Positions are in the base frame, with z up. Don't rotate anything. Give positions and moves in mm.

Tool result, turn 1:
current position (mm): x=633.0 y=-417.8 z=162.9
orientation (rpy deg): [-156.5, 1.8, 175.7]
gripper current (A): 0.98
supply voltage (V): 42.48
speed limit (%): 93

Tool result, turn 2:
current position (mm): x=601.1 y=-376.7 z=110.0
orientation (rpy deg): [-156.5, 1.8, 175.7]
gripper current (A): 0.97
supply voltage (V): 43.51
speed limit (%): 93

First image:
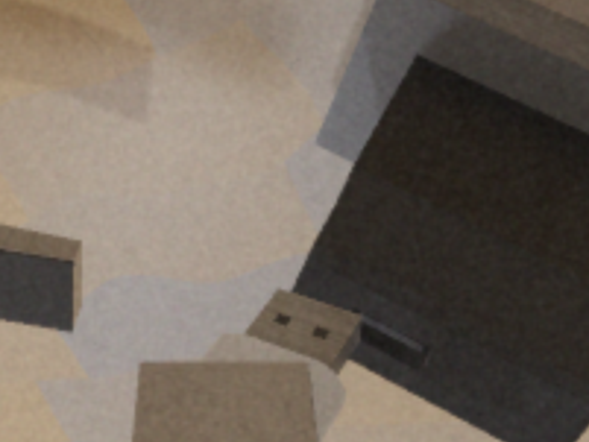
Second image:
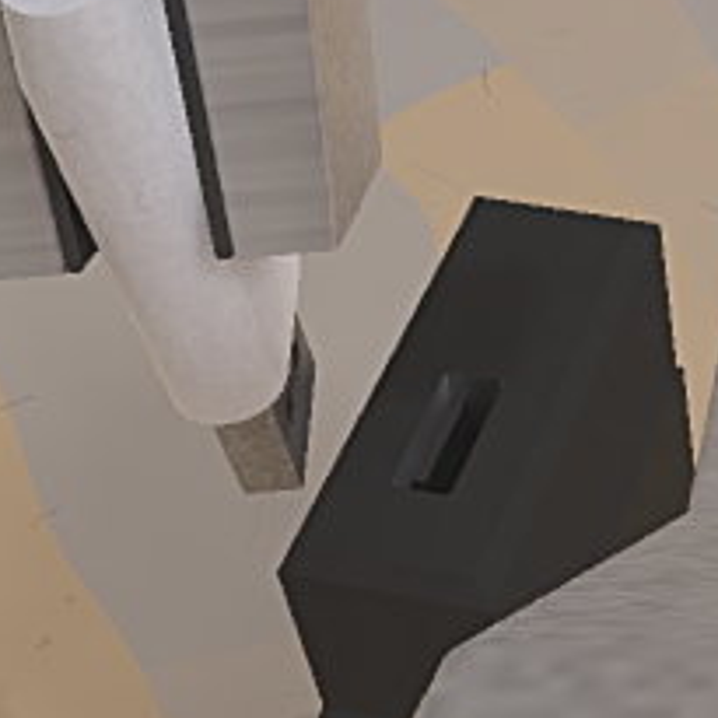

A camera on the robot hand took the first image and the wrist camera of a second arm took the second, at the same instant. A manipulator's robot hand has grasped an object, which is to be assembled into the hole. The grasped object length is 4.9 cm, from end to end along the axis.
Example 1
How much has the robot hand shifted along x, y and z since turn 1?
x=-31.9 y=41.1 z=-52.9
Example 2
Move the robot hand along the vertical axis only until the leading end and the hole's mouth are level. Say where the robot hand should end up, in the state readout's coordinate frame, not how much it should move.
x=601.1 y=-376.7 z=100.3
